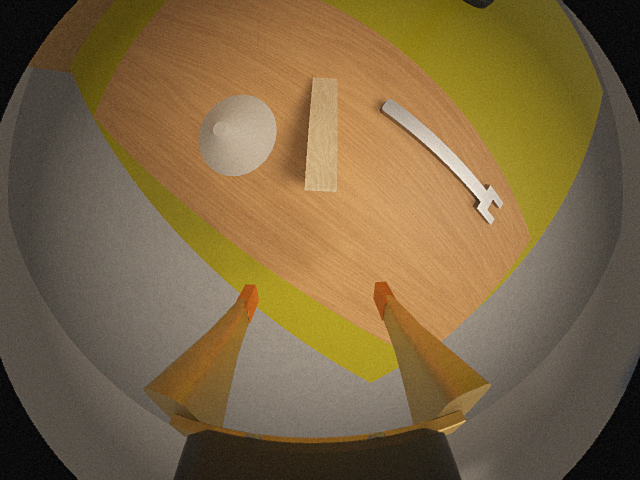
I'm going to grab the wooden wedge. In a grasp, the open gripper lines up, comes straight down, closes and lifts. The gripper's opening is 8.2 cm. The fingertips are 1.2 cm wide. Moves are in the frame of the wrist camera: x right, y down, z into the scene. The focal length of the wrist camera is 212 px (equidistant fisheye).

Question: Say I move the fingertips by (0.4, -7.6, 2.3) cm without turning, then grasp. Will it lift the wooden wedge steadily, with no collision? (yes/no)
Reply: yes

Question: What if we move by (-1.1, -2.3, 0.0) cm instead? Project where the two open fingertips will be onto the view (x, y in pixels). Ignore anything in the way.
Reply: (242, 260) and (359, 259)

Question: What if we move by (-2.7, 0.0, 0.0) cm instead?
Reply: (224, 290) and (336, 291)
